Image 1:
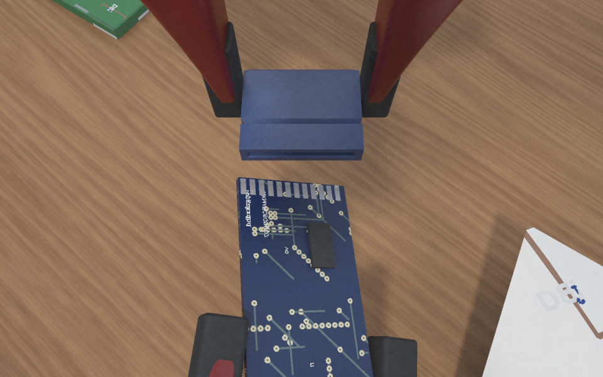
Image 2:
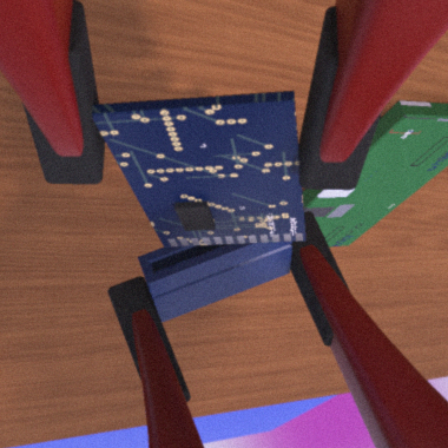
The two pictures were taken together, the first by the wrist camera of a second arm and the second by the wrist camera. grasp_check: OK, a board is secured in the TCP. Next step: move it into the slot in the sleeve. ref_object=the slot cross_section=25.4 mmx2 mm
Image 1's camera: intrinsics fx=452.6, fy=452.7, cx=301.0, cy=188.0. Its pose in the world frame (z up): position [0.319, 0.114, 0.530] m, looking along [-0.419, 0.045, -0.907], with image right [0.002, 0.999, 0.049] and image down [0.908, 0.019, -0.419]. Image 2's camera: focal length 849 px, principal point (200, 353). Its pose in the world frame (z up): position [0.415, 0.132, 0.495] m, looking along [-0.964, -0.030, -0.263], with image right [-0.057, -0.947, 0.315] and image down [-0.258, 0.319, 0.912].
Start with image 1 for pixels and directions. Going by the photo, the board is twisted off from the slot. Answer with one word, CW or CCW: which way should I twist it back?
CCW

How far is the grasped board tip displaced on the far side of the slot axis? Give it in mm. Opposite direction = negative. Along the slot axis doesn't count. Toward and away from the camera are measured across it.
-4.9

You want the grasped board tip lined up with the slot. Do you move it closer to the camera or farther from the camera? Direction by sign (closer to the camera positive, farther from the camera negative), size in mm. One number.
-4.9

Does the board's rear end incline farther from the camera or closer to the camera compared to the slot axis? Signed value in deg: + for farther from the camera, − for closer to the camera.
-2

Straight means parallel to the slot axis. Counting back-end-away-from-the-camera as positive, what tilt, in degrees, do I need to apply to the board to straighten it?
2 degrees

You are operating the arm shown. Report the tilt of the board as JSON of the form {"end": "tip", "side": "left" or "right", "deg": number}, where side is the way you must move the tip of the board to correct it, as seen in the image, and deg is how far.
{"end": "tip", "side": "right", "deg": 6}

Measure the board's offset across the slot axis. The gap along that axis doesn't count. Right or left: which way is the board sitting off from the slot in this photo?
left

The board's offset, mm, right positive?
-2.1 mm
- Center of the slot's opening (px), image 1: (301, 155)
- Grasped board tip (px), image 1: (292, 182)
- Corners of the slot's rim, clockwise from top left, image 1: (248, 153), (354, 153), (353, 157), (249, 157)
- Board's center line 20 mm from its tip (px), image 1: (301, 270)
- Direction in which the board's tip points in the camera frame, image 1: [-0.10, -0.90, 0.42]
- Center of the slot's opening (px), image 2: (215, 242)
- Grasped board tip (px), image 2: (234, 239)
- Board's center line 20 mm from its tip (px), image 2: (219, 194)
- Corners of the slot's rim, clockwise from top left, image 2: (150, 262), (276, 214), (280, 222), (154, 271)
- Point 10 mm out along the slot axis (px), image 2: (212, 219)
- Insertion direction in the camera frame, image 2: [0.07, 0.29, 0.96]
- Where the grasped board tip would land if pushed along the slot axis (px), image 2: (235, 260)
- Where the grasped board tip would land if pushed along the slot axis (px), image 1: (292, 145)

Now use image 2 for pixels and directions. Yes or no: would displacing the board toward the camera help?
No

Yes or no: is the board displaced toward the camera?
Yes
